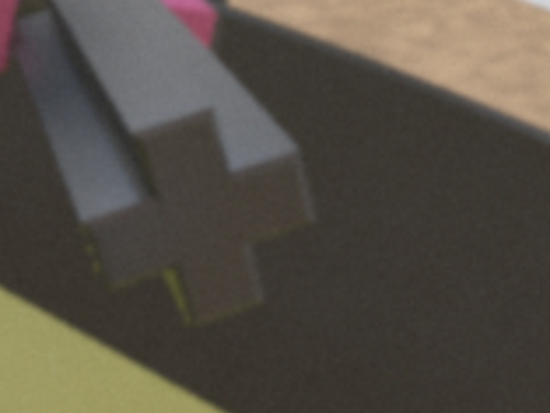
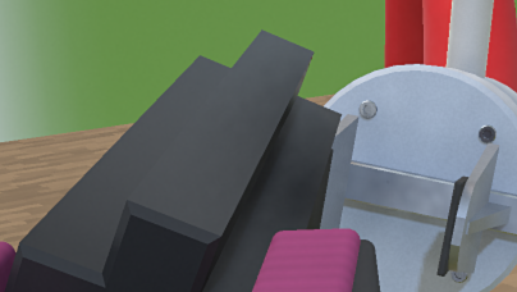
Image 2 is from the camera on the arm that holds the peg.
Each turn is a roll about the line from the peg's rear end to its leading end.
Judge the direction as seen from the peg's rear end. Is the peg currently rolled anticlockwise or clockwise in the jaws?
Clockwise
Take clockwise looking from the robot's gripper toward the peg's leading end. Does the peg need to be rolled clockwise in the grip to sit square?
No
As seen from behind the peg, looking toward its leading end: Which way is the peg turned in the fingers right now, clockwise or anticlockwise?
Clockwise
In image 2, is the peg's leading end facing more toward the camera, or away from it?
Away
